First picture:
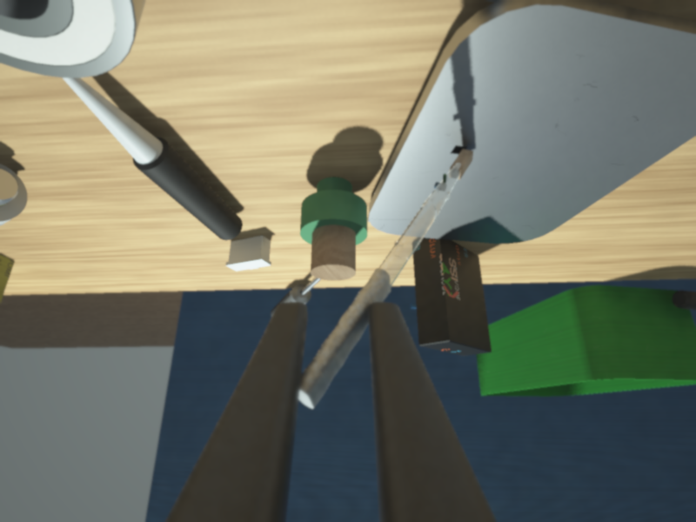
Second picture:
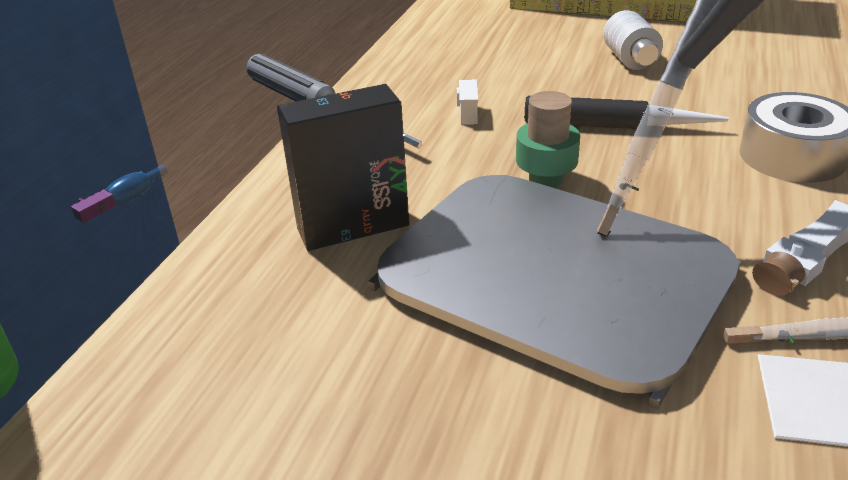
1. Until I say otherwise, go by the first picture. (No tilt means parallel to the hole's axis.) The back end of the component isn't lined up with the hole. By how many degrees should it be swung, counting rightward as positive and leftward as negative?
+24.2°

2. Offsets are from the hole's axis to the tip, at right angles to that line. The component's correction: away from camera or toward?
Toward the camera.

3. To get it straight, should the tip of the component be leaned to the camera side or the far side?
Lean it 25.6° to the camera side.

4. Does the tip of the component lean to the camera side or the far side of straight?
It leans to the far side, by 25.6°.

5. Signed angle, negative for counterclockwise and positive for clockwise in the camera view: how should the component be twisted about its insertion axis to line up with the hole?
24.2°

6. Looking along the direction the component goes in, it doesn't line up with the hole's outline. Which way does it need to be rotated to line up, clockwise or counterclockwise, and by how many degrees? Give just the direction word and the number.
clockwise 24.2

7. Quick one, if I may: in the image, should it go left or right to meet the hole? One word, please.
left

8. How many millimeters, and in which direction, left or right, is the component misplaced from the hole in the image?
2.6 mm, right
